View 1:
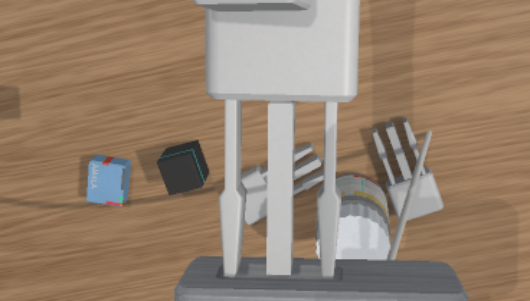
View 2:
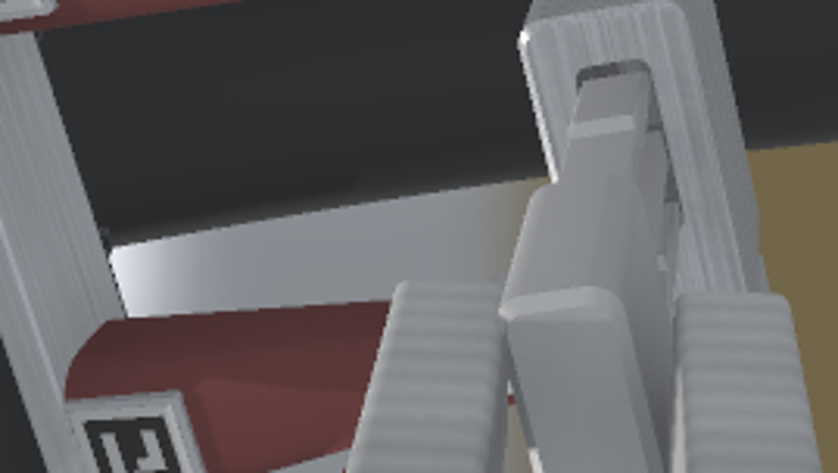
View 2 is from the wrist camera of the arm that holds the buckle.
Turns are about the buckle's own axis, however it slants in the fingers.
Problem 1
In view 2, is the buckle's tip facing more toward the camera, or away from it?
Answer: Away

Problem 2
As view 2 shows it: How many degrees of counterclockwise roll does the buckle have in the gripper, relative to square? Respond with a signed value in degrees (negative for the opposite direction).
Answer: 14
